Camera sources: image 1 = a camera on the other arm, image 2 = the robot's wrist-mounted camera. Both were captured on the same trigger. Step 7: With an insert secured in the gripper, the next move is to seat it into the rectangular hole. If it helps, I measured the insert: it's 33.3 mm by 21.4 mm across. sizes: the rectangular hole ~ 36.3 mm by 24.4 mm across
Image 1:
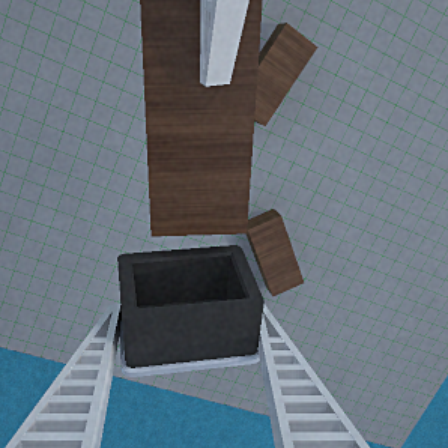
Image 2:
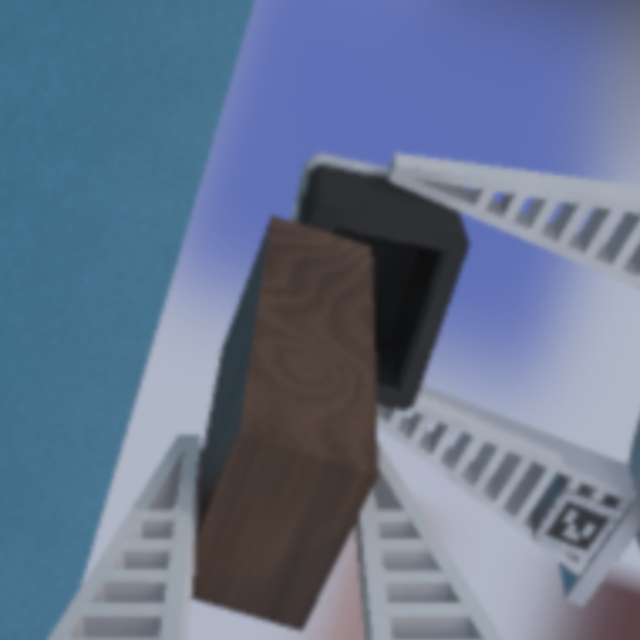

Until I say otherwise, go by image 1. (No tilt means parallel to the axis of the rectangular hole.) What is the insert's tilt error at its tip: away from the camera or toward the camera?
The tip is off by 3° toward the camera.
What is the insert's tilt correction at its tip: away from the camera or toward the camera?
The tip needs 3° away from the camera.
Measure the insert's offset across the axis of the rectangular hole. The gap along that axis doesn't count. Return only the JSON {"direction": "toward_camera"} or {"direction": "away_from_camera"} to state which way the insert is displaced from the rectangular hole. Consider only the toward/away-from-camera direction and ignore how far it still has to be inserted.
{"direction": "away_from_camera"}
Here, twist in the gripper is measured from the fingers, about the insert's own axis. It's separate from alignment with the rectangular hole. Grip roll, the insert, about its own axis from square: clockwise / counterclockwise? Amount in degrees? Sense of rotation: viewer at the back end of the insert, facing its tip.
clockwise, 19°
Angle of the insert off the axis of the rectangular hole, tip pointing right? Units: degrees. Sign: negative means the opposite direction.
+1
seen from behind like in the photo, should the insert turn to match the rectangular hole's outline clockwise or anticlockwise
anticlockwise
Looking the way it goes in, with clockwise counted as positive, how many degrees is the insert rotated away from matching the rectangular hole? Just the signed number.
+6
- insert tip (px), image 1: (197, 220)
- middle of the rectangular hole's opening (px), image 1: (187, 278)
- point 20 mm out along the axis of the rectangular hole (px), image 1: (188, 230)
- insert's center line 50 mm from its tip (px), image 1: (198, 81)
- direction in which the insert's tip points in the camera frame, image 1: [0.00, 0.85, 0.52]
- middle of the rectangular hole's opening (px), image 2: (366, 313)
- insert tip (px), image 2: (294, 298)
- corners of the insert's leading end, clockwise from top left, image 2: (271, 214), (371, 247), (315, 377), (221, 347)
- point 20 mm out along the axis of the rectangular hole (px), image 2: (373, 360)
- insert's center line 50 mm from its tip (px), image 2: (281, 439)
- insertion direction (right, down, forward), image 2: [0.01, -0.49, 0.87]
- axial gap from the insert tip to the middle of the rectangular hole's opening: 11.9 mm
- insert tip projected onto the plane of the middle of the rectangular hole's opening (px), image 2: (293, 272)
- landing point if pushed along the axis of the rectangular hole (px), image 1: (196, 246)
